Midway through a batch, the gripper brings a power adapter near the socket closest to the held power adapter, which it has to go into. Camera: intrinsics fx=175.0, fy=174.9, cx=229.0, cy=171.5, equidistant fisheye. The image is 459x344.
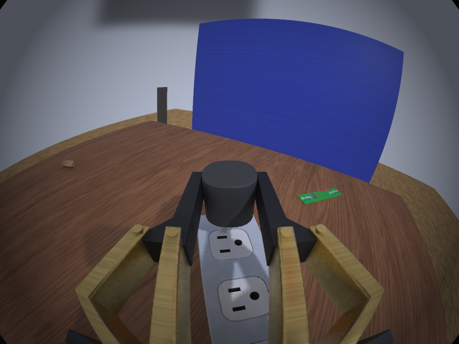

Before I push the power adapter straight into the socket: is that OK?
Not yet. Tilt the power adapter's top 5 degrees right, pivoting on its tip. Turn it 11 degrees counterclockwise, as seen from its top. Shift the power adapter 3 mm right and 9 mm closer to the camera. Then slide it straight in.
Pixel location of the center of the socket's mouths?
(230, 243)
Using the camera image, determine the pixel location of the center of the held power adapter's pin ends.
(229, 226)
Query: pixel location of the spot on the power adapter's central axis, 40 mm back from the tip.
(229, 180)
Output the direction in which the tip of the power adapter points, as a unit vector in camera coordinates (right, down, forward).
[0.00, 0.86, 0.51]
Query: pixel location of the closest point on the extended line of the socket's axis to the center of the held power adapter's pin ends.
(231, 236)
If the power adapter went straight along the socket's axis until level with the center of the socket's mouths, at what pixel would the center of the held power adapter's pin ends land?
(228, 233)
